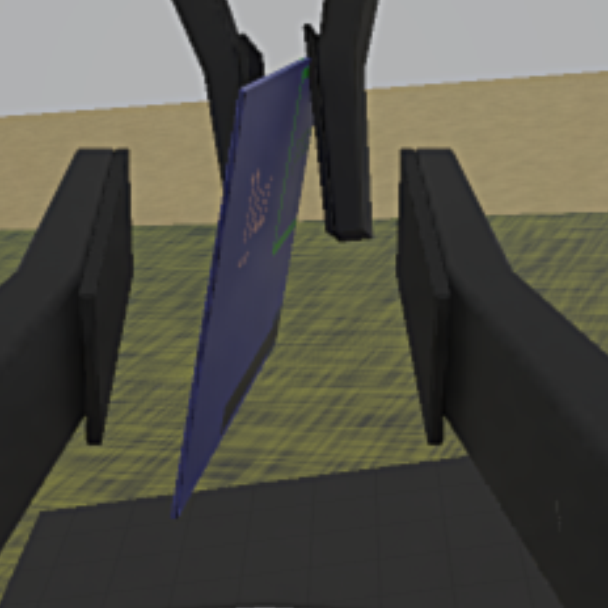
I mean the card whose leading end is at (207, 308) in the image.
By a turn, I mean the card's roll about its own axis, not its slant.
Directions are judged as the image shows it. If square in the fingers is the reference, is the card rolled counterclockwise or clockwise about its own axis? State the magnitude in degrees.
Clockwise, 18°
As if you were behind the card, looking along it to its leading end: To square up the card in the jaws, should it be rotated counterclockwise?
No
